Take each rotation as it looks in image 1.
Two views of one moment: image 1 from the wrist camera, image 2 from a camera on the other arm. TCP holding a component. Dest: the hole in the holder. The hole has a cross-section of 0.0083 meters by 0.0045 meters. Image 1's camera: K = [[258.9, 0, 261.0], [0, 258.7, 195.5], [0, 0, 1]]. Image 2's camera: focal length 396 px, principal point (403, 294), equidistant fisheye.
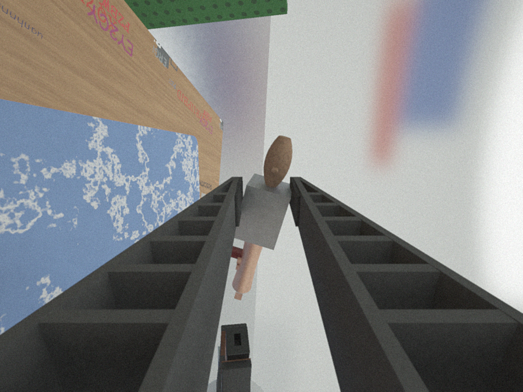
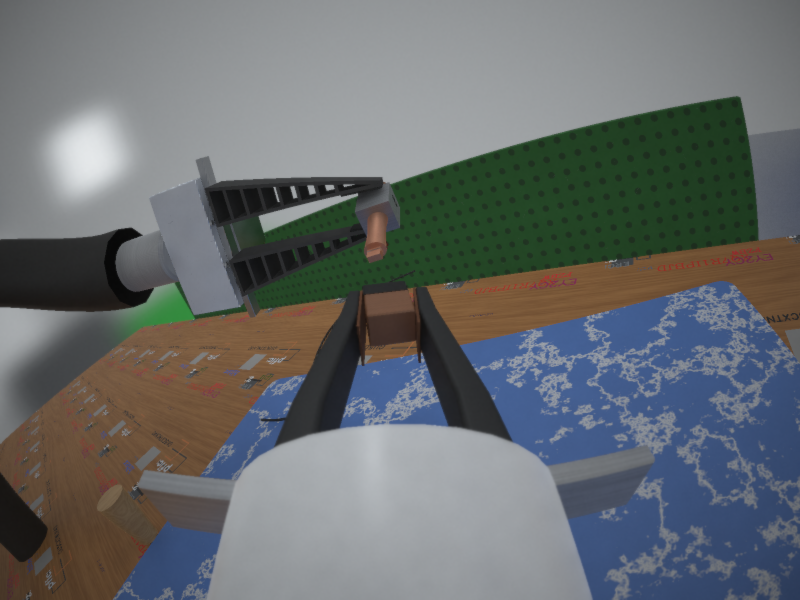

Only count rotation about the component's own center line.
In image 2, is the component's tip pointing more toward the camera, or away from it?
toward
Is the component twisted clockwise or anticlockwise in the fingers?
clockwise
